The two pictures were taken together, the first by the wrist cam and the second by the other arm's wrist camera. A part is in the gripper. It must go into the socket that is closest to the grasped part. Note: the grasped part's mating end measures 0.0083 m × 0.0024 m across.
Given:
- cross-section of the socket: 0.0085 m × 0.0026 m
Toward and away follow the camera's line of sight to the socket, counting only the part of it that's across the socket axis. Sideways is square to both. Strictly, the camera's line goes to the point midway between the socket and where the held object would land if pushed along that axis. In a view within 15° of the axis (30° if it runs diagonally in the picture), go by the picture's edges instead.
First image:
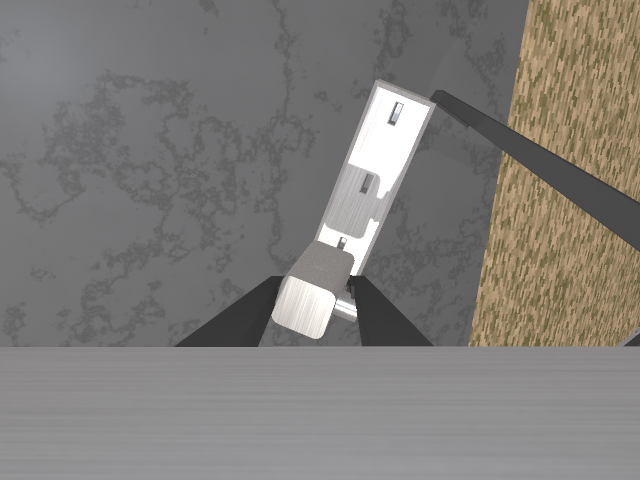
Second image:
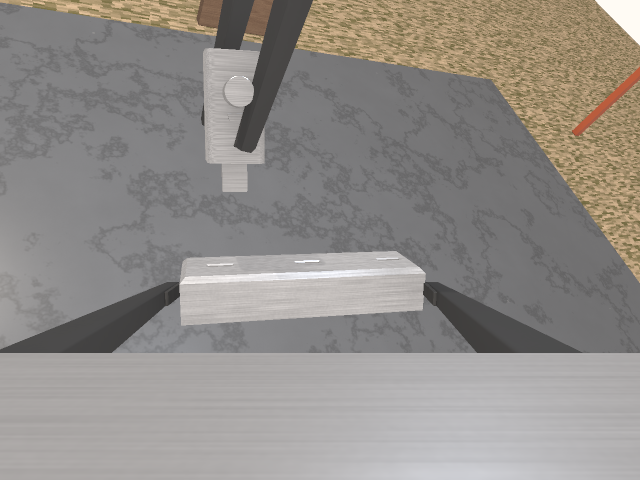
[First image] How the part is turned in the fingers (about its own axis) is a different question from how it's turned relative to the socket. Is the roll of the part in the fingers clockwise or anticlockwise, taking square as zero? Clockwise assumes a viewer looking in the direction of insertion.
Clockwise
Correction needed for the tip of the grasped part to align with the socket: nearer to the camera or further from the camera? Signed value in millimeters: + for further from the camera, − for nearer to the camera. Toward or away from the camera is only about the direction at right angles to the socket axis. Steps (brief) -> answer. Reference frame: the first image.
The first image: tip at (332, 258), socket at (340, 246)
The second image: tip at (234, 191), socket at (220, 265)
Let g be the gap along the axis, d the offset away from the first image's camera, and s the offset to the right in the first image
s ≈ -0.2 mm
In the first image it looks 5.4 mm out along the axis: 0.39 g + 0.92 d = 5.4
In the second image it looks 24.8 mm out along the axis: 0.96 g + 0.03 d - 0.29 s = 24.8
Solving: g = 25.9 mm, d = -5.1 mm
So: +5.1
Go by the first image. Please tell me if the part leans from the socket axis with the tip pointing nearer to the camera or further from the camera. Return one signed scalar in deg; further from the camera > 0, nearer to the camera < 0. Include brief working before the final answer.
If it were straight, the part would be seen about 25° from end-on
It's seen about 25° from end-on
Its back end leans 25 - 25 = 0°
So: 0
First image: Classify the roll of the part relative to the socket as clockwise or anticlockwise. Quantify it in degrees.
3° anticlockwise
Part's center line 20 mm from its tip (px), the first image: (321, 277)
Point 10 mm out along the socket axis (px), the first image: (335, 254)
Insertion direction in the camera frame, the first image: [0.24, -0.32, 0.91]
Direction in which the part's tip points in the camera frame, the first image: [0.24, -0.32, 0.91]
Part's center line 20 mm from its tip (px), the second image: (233, 131)
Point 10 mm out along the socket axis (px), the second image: (219, 237)
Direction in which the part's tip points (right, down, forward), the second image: [-0.03, 0.97, 0.24]
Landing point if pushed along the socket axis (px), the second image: (235, 265)
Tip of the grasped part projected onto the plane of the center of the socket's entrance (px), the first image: (345, 237)
